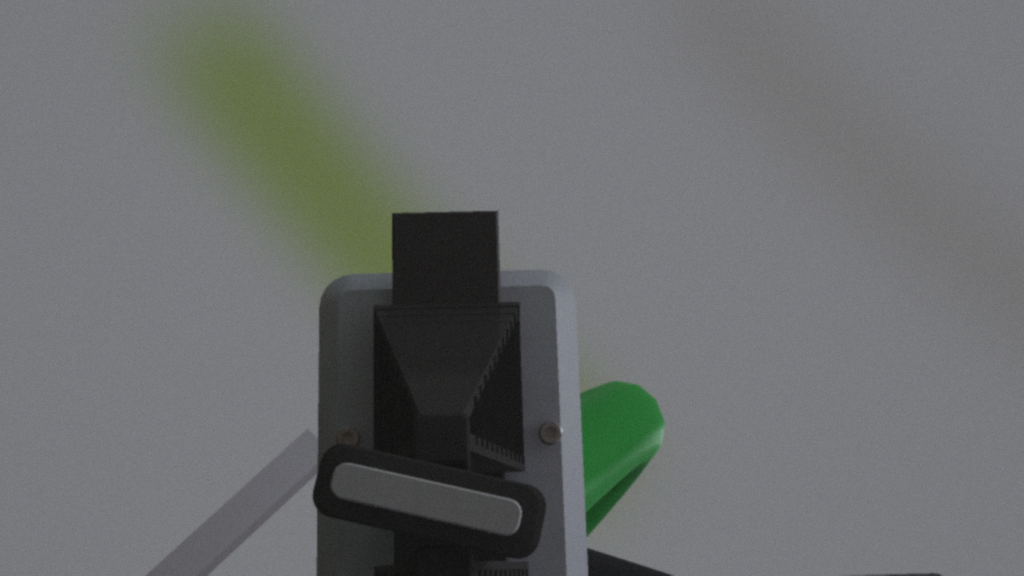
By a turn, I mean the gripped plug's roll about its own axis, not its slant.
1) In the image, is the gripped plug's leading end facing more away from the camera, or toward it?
Toward

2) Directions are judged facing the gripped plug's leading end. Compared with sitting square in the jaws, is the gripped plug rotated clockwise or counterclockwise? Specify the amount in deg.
Clockwise, 14°
